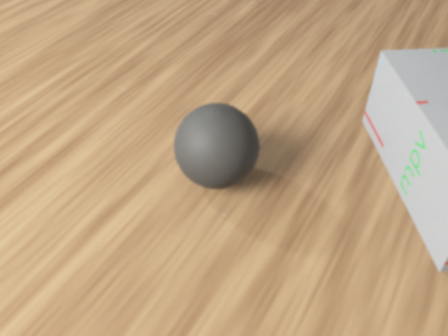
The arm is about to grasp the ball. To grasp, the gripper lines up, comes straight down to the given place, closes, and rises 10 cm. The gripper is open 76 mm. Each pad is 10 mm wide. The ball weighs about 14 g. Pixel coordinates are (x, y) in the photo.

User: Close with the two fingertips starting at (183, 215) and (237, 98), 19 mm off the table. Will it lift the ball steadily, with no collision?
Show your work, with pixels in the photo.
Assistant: Way in: clear.
The fingers overlap it by 17 mm from their tips.
Width at the pads: 34 mm
Once gripped, the pads press on it about 10° from head-on.
Weight: about 14 g
Center of mass: (216, 146), 1 mm horizontally from the middle of where it's gripped
The pads can hold that.
Answer: Yes
